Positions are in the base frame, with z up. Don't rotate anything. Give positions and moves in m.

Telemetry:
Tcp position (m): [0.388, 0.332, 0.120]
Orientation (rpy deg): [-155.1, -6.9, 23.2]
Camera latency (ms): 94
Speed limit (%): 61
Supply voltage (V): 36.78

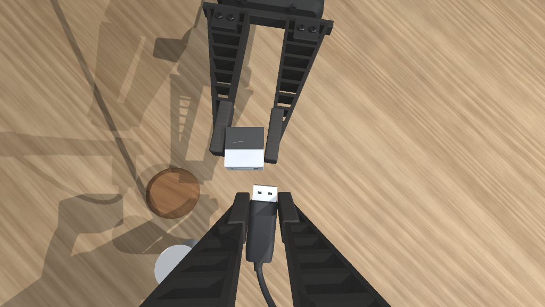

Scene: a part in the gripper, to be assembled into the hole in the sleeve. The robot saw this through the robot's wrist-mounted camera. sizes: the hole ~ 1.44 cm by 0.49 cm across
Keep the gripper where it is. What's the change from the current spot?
[0.000, 0.000, 0.000]
